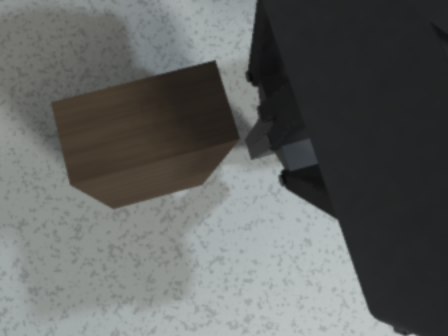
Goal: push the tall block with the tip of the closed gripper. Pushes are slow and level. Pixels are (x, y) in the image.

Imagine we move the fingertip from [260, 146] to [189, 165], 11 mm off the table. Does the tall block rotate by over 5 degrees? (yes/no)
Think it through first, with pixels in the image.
In the image, it goes mostly left.
The center of mass is at [149, 156]. Projected to the push's height, it's at [152, 172].
The push's line passes through the center of mass.
Pushing left, through the center of mass, slides it with almost no turn.
Answer: no
